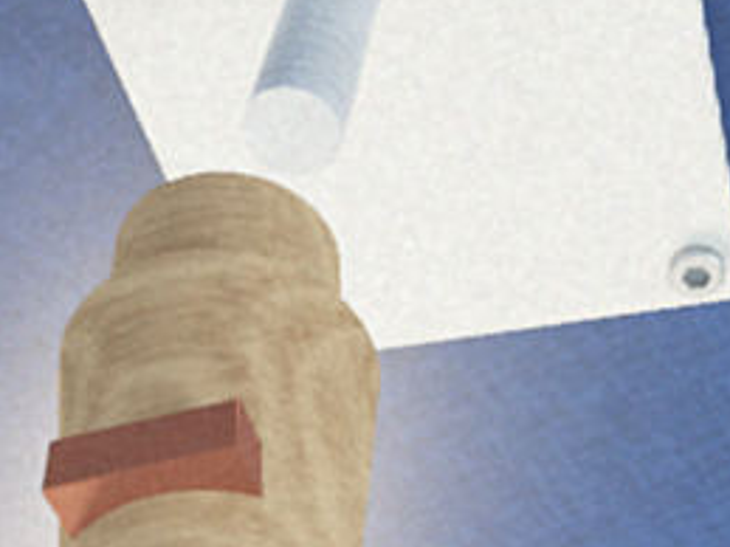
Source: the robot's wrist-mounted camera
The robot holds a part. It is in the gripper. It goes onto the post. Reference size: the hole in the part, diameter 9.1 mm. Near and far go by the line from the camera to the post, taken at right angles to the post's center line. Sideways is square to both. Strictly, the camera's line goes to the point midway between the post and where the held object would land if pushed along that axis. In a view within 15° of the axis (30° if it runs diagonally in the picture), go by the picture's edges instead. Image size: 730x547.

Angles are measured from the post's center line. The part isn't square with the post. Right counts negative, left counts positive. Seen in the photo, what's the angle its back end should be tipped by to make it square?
9°
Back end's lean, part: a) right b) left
a
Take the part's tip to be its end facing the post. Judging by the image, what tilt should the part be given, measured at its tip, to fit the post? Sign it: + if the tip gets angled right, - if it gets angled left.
9°
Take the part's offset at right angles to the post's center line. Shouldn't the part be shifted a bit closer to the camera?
No
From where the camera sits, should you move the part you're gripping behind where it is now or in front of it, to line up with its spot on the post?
Behind
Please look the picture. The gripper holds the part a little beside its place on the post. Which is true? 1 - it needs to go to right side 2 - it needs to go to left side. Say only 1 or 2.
1
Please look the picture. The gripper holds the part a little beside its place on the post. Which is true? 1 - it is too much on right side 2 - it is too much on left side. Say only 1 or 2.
2
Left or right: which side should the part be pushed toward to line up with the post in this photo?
right
